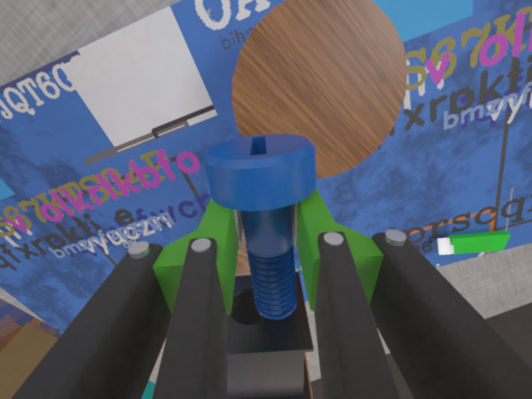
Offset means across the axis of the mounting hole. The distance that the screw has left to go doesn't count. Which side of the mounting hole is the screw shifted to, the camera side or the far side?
The camera side, 2 mm.
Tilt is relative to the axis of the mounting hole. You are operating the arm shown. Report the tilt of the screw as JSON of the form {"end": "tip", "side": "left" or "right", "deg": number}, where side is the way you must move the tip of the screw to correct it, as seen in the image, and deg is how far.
{"end": "tip", "side": "left", "deg": 1.6}
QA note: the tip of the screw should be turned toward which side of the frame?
Left
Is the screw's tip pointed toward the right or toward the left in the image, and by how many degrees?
Toward the right, 1.6°
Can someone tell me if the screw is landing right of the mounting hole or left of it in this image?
It's landing right of it.
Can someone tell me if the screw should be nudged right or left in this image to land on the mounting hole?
It should be nudged left.
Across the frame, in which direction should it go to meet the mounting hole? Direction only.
left
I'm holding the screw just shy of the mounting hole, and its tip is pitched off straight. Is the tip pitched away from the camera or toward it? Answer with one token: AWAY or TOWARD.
TOWARD
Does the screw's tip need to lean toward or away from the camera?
It needs to lean away from the camera.
